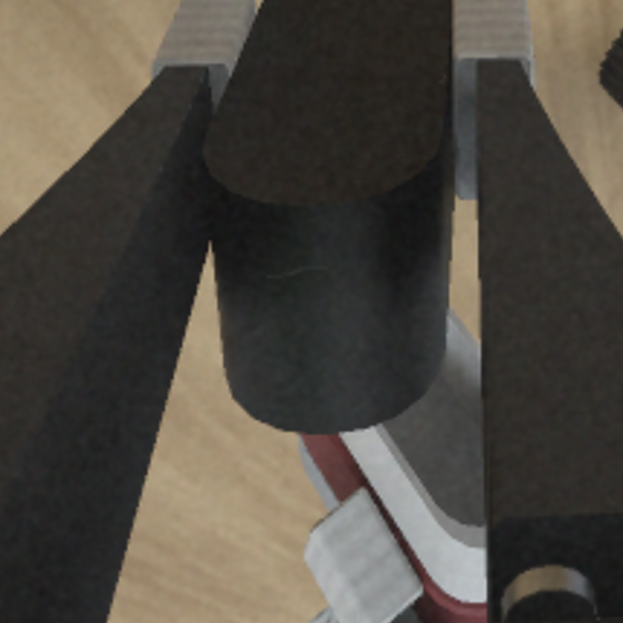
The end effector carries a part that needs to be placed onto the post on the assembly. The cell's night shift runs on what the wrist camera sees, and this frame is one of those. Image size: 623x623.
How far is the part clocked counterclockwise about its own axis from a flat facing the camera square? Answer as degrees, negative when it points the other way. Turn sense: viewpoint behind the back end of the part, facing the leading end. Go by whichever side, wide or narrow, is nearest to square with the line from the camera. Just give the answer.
-8.9
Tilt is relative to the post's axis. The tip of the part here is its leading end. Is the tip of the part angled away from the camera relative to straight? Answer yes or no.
no
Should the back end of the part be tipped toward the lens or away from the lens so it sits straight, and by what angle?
Toward the lens, 20.5°
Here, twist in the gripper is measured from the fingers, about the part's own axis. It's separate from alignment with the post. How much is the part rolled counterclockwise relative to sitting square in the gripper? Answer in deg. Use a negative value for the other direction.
-2.1
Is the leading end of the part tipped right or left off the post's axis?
Right
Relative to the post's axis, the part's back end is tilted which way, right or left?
Left
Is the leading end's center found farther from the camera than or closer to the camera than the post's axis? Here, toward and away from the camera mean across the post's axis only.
Farther
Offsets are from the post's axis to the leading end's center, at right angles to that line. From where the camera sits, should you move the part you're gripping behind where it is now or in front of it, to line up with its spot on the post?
In front
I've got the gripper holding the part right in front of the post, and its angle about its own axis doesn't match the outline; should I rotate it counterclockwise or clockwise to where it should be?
Rotate it 39.3° counterclockwise.
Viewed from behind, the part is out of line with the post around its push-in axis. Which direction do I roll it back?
Counterclockwise
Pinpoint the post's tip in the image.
(421, 374)
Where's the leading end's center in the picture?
(355, 248)
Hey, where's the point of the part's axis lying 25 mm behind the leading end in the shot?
(346, 62)
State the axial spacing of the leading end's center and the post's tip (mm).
30 mm
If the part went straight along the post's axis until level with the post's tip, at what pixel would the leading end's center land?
(356, 363)
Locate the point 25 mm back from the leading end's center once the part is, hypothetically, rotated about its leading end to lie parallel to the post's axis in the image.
(354, 121)
